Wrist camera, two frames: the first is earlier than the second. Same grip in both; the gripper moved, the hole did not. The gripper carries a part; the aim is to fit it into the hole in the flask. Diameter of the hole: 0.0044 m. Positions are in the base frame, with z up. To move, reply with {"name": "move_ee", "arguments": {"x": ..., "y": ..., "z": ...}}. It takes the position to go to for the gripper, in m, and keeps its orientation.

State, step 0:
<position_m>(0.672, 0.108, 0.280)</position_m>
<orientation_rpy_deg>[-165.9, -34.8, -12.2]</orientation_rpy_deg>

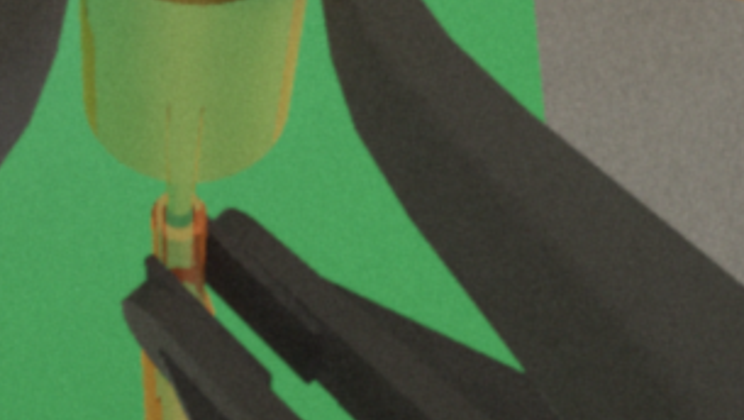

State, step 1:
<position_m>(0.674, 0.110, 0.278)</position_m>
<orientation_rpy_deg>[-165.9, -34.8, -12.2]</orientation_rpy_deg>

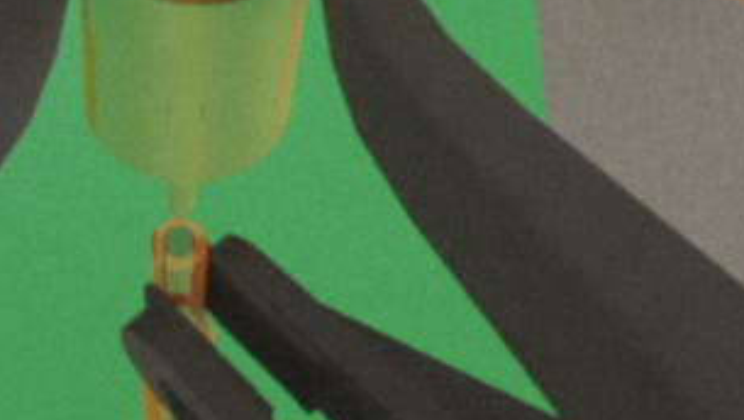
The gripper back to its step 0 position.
{"name": "move_ee", "arguments": {"x": 0.672, "y": 0.108, "z": 0.280}}

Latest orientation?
[-165.9, -34.8, -12.2]

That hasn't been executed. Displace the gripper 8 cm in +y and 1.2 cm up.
{"name": "move_ee", "arguments": {"x": 0.674, "y": 0.190, "z": 0.290}}
